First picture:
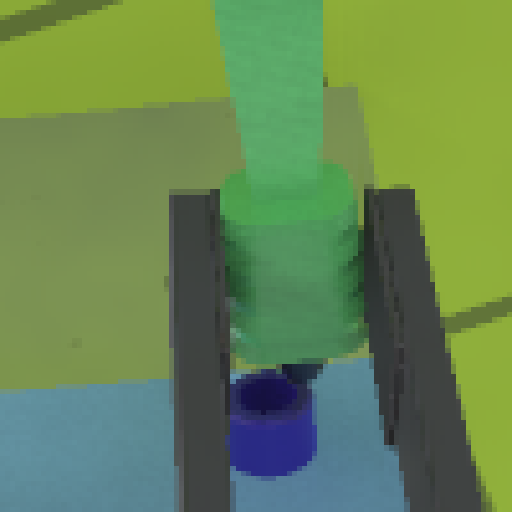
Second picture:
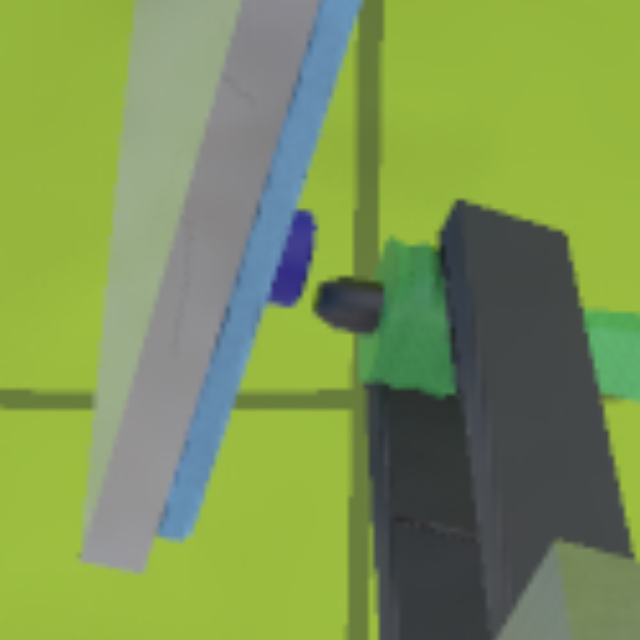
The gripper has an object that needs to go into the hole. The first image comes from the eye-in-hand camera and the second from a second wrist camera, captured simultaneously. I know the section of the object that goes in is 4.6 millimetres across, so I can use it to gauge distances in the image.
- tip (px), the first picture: [303, 375]
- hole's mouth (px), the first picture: [266, 395]
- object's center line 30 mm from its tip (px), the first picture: [275, 85]
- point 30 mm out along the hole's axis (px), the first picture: [240, 108]
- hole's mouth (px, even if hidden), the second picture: [304, 260]
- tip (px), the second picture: [316, 298]
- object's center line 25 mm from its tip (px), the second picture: [597, 350]
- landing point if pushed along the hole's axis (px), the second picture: [293, 293]
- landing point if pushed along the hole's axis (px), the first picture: [304, 392]

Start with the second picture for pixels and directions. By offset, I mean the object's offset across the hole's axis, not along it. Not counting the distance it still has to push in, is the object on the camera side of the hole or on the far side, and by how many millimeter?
On the far side, 2 mm.

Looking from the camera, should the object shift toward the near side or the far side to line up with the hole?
Near side
